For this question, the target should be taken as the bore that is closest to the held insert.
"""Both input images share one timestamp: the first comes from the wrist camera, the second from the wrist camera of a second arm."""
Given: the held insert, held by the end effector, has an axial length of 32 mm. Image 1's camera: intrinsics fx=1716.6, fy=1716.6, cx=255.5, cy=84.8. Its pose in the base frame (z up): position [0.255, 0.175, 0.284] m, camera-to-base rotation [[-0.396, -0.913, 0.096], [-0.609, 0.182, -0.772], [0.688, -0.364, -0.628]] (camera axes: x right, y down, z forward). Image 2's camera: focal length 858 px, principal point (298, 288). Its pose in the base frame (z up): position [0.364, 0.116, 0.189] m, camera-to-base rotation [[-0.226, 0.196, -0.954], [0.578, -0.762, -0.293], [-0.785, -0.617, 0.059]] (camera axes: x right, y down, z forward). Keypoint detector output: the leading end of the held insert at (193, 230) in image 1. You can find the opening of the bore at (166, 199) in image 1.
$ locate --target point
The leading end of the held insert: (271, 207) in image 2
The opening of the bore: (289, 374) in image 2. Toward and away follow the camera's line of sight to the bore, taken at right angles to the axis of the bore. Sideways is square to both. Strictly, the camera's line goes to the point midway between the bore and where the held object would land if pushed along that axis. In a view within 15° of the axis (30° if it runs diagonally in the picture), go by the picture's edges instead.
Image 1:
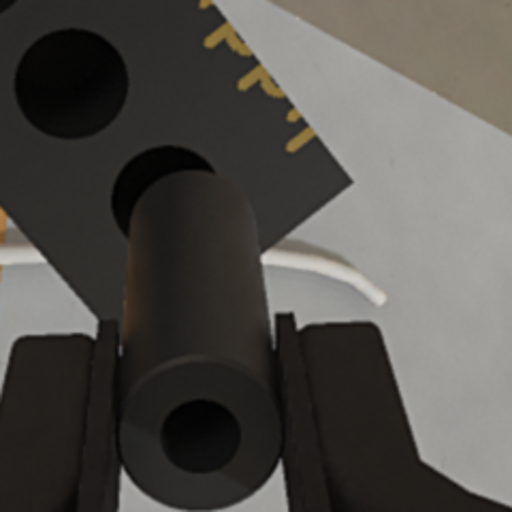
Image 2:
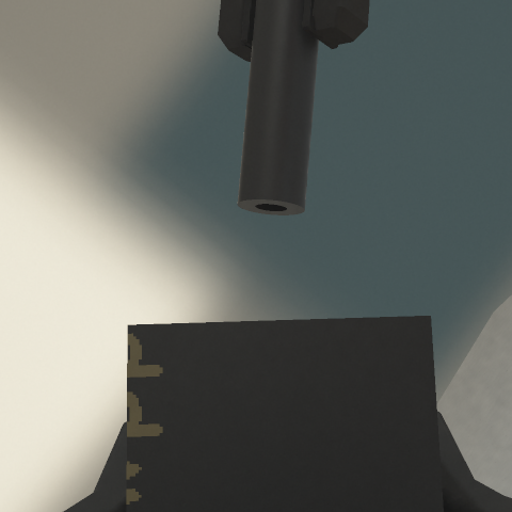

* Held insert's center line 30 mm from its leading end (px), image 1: (200, 421)
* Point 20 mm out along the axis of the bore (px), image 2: (285, 221)
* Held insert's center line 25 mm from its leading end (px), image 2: (287, 19)
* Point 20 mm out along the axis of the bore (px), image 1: (204, 283)

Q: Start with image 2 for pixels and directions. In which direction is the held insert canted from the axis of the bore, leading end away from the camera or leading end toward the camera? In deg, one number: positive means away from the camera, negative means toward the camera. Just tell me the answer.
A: 4

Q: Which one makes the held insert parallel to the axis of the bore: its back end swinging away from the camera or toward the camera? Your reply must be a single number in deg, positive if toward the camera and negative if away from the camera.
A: -4
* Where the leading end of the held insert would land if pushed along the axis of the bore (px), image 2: (275, 372)

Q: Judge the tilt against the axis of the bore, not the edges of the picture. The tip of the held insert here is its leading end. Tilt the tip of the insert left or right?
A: Right

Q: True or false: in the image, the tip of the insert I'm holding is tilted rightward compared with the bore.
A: False

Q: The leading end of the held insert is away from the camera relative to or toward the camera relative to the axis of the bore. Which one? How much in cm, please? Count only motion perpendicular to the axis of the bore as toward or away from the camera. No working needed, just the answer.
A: Toward, 0.38 cm

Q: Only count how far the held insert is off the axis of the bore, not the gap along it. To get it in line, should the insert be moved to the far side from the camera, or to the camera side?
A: To the far side from the camera, 3.8 mm.

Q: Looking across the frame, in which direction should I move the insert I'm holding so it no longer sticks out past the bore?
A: To the right.

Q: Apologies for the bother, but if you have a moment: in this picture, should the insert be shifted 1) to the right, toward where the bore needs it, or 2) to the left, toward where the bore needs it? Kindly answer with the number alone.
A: 1
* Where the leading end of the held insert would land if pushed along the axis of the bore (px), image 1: (154, 150)
